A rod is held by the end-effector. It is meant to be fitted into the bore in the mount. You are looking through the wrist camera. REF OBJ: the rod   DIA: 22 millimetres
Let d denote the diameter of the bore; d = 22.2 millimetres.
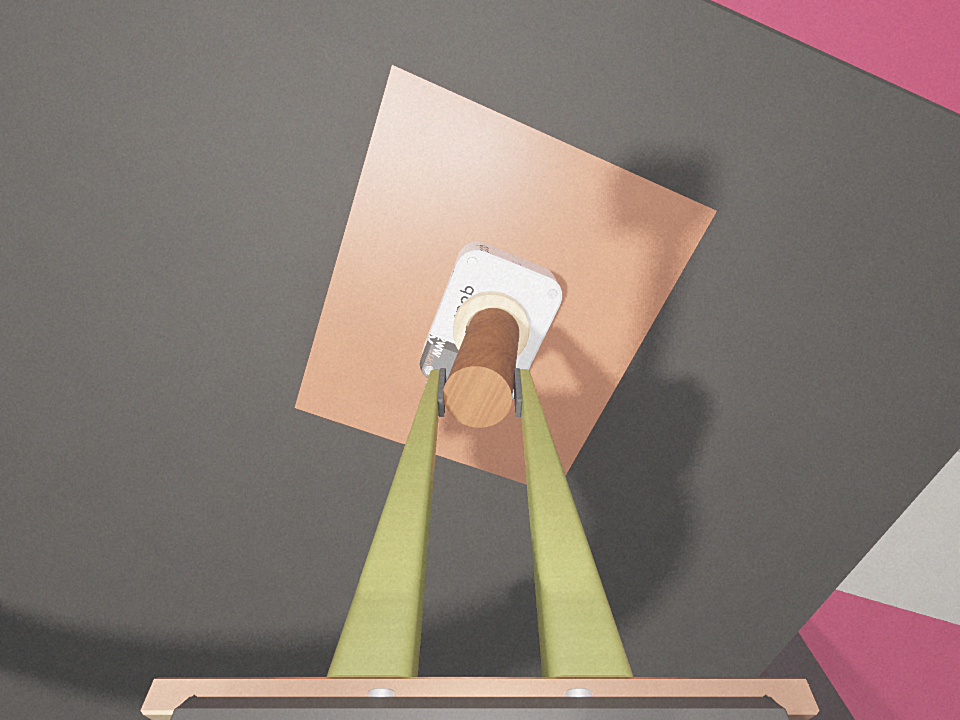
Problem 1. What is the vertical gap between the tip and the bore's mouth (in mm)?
2
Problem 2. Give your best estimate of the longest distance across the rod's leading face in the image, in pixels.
52
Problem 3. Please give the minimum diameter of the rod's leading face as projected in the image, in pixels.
48
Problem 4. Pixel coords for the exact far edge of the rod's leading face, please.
(495, 356)
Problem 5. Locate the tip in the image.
(493, 332)
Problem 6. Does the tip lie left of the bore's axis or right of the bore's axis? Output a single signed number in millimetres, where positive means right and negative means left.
1
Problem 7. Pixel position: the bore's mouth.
(491, 332)
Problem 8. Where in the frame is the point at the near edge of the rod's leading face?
(492, 307)
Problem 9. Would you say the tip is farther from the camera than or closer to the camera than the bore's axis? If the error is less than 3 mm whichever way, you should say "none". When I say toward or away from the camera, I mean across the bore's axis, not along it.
none
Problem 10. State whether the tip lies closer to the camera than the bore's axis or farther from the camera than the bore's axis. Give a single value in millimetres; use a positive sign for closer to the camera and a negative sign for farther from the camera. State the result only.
1
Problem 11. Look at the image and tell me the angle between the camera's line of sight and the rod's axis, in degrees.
21
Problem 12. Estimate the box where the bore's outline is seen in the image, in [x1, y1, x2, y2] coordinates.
[465, 307, 517, 356]
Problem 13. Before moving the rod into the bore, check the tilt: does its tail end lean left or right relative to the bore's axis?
Left
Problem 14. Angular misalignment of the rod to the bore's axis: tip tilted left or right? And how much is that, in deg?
7° right
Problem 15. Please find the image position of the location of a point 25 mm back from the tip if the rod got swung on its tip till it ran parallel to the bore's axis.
(495, 356)
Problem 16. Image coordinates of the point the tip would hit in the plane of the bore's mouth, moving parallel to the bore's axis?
(493, 330)
